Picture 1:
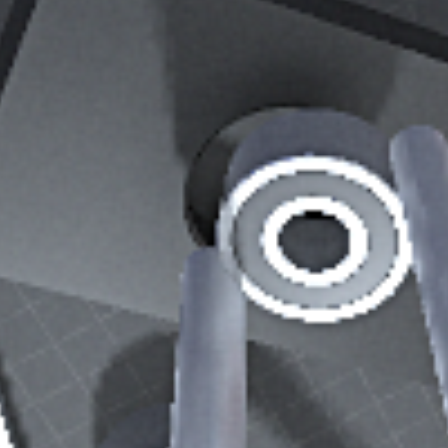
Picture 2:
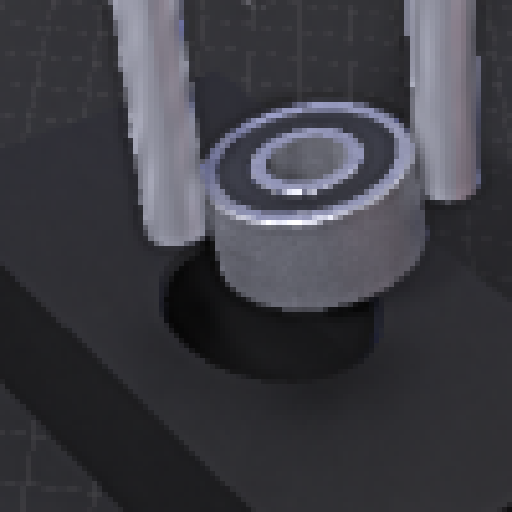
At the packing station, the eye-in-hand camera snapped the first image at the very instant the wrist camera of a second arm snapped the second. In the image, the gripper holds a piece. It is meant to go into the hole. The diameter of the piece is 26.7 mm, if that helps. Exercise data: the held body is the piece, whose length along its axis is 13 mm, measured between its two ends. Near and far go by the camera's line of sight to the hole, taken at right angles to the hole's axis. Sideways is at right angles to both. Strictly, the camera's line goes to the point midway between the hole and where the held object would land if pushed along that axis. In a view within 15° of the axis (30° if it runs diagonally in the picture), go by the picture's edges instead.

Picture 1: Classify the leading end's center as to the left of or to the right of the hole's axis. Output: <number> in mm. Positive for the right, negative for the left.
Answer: 5.4
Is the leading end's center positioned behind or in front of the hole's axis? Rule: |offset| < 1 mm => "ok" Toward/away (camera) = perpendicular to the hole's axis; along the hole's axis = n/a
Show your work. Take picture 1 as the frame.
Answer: Picture 1: leading end at (318, 190), hole at (278, 193)
Picture 2: leading end at (322, 244), hole at (271, 302)
Let g be the gap along the axis, d the offset away from picture 1's camera, and s the offset to the right in picture 1
s ≈ 5.4 mm
In picture 1 it looks 2.3 mm out along the axis: 0.51 g + 0.86 d - 0.02 s = 2.3
In picture 2 it looks 8.5 mm out along the axis: 0.76 g - 0.65 d + 0.09 s = 8.5
Solving: g = 8.6 mm, d = -2.3 mm
Final answer: in front
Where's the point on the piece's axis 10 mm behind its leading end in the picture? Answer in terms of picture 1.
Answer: (315, 229)
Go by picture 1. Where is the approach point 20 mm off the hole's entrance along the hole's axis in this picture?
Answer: (313, 260)
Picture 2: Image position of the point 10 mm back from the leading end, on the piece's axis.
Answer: (310, 179)
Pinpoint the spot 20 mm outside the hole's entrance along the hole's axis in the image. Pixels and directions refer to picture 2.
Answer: (294, 181)
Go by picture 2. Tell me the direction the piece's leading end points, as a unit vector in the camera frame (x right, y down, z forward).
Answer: [0.20, 0.83, 0.52]
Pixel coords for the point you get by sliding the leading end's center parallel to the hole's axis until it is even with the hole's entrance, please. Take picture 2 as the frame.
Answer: (312, 295)
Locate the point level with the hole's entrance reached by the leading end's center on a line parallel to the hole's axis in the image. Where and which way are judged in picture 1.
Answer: (302, 164)
